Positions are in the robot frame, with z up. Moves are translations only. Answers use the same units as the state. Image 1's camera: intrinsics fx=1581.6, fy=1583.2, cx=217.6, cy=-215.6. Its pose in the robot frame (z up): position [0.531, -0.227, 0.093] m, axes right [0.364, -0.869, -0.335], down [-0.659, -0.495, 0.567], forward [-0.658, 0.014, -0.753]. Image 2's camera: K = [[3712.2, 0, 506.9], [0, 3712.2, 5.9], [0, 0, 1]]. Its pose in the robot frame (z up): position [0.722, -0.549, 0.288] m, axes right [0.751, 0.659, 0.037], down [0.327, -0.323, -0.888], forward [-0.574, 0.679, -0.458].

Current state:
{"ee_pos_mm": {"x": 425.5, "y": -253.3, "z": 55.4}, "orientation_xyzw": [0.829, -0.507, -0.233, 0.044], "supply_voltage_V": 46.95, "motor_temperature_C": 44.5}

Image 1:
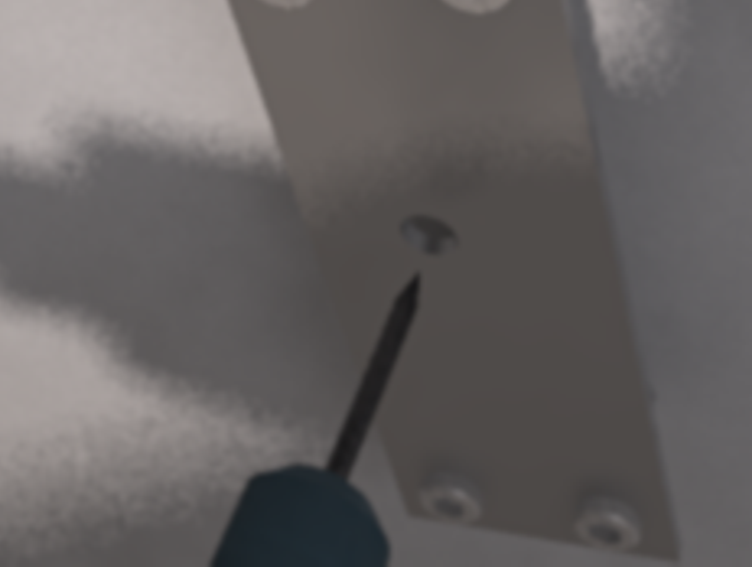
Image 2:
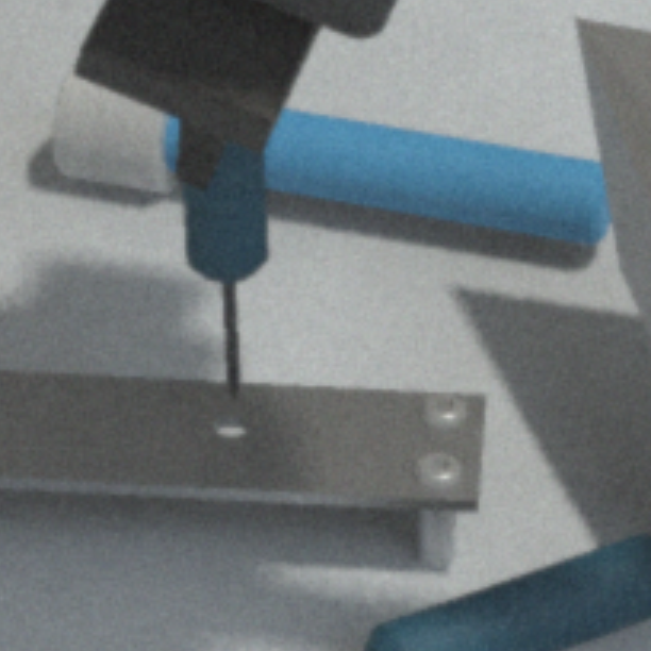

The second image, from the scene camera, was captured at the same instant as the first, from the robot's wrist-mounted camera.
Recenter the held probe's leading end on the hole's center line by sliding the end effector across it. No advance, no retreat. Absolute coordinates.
{"x": 425.0, "y": -253.4, "z": 55.4}
